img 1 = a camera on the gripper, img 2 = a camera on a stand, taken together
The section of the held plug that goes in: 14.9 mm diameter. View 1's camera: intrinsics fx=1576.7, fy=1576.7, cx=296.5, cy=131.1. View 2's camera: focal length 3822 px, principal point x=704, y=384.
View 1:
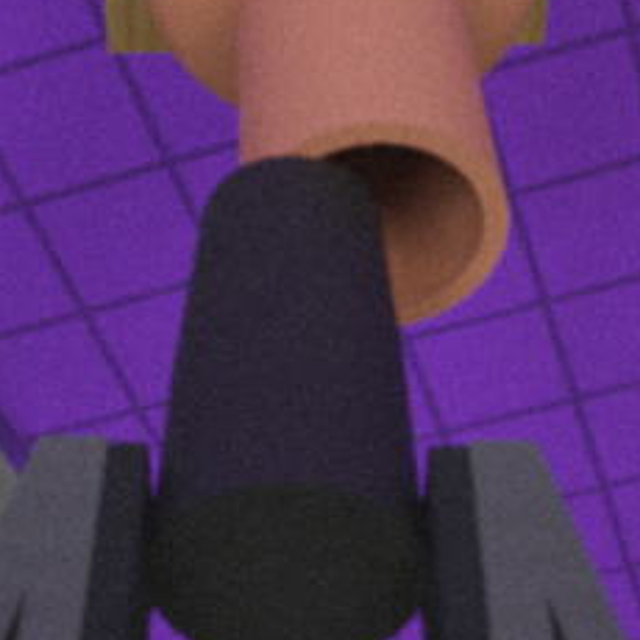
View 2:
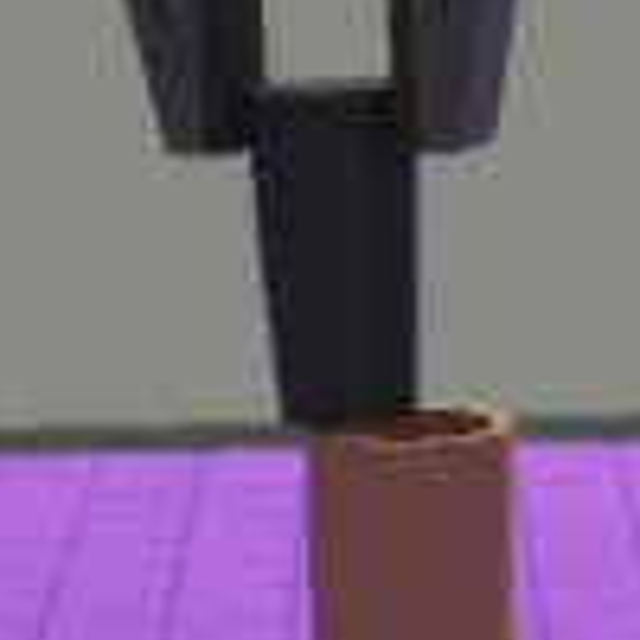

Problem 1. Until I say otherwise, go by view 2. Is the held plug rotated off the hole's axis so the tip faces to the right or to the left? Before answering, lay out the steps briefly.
Tip at x=350, y=415
30 mm back along its center line: x=330, y=93
If it were straight, that would be at x=342, y=93
The difference has a component of 12.5 px to the left
At about 10.97 px/mm, that's 12.5 / 10.97 = 1.1 mm
Its rear end leans asin(1.1 / 30) = 2° that way, so its tip points to the right
=> Right
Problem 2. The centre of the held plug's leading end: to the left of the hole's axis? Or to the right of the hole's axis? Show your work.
Tip at x=350, y=415, hole at x=409, y=424
Gap along the axis ≈ 0.4 mm
Pushed straight in, it lands at x=350, y=420
Its miss has a component of 59.2 px to the left
Scale that way ≈ 10.84 px/mm
Offset = 59.2 / 10.84 = 5.5 mm
=> Left
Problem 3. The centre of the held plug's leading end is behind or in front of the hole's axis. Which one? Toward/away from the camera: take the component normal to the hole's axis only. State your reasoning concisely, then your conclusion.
View 2: tip at x=350, y=415, hole at x=409, y=424
View 1: tip at x=291, y=227, hole at x=375, y=230
Let g be the gap along the axis, d the offset away from view 2's camera, and s the offset to the right in view 2
s ≈ -5.5 mm
In view 2 it looks 0.9 mm out along the axis: 0.98 g + 0.19 d = 0.9
In view 1 it looks -1.0 mm out along the axis: 0.64 g - 0.75 d - 0.15 s = -1.0
Solving: g = 0.4 mm, d = 2.8 mm
=> Behind
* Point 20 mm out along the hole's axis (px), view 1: x=400, y=437
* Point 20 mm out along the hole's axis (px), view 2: x=405, y=209
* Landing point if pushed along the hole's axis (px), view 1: x=290, y=223
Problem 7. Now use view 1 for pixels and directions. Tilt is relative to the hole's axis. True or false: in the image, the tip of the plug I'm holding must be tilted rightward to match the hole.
False
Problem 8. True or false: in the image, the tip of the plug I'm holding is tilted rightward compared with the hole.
True
